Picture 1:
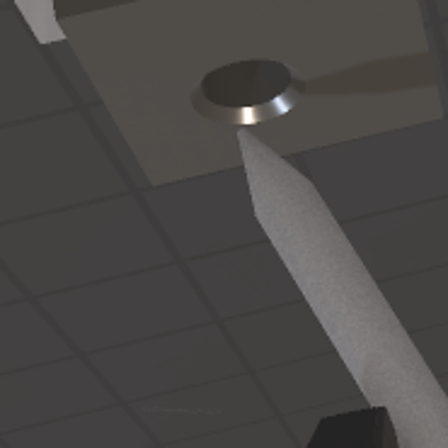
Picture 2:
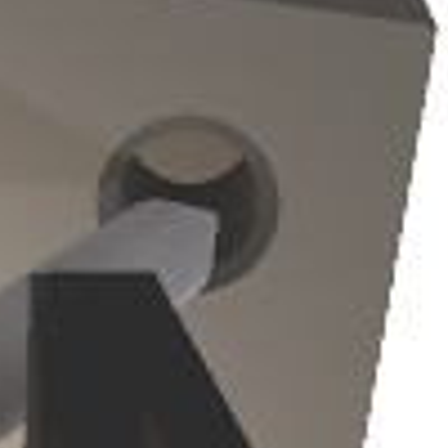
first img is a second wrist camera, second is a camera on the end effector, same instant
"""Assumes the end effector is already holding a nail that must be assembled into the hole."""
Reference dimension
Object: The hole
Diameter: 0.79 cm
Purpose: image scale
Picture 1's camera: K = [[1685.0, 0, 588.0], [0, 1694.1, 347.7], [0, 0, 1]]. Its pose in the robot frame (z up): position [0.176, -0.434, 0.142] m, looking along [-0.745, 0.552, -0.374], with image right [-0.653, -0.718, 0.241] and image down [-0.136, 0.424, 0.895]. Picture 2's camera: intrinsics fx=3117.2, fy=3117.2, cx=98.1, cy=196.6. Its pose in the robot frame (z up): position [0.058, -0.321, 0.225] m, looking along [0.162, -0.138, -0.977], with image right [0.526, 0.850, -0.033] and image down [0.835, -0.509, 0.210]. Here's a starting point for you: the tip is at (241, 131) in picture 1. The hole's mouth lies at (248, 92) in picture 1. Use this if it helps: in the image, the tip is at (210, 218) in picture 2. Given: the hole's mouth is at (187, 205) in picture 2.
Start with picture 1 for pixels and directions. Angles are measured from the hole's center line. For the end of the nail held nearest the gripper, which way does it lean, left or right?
right

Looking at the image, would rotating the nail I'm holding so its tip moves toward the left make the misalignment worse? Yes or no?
Yes

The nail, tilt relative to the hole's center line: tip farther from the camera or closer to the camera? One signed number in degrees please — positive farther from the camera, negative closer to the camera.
5

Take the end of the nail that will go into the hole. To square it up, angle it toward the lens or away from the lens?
Toward the lens

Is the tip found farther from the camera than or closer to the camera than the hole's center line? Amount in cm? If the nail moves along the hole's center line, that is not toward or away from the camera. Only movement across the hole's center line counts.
Farther, 0.04 cm
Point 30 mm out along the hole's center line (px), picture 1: (309, 405)
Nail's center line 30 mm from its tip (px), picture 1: (407, 399)
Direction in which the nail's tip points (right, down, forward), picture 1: [-0.52, -0.76, 0.39]
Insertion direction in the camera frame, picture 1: [-0.24, -0.90, 0.37]
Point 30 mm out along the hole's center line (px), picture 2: (184, 347)
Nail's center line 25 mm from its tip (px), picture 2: (43, 333)
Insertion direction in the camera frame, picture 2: [0.03, -0.21, 0.98]
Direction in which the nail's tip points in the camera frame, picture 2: [0.34, -0.20, 0.92]
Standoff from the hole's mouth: 0.35 cm
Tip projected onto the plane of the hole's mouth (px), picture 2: (210, 204)
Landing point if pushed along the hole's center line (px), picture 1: (235, 97)
